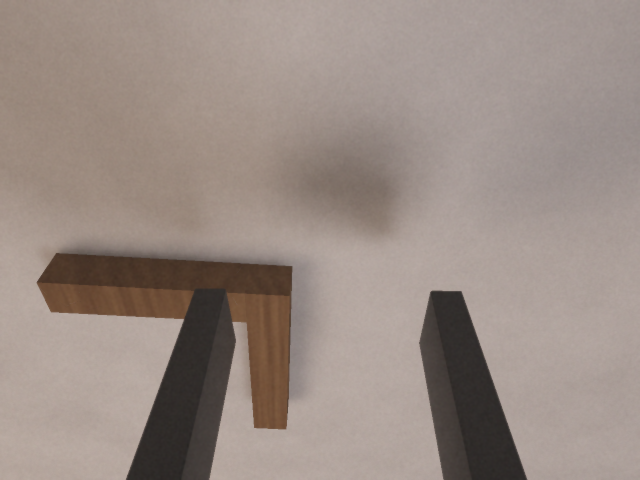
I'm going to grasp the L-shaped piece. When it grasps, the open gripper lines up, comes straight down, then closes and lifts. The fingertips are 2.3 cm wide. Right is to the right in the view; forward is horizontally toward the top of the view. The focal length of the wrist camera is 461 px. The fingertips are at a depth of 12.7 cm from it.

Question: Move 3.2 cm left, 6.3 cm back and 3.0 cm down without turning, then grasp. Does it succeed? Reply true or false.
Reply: true

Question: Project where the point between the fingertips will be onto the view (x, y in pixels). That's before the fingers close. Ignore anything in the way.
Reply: (248, 358)

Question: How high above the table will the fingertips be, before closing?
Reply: 1.0 cm
